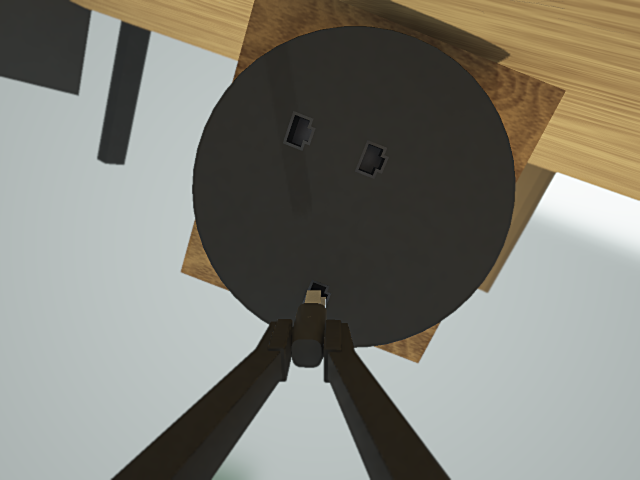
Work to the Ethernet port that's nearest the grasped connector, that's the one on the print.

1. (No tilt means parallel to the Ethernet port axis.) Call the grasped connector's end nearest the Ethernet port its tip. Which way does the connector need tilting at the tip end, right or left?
Right
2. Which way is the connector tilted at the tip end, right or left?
Left
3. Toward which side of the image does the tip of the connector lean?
Left
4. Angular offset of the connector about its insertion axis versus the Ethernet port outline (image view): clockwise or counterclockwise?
counterclockwise
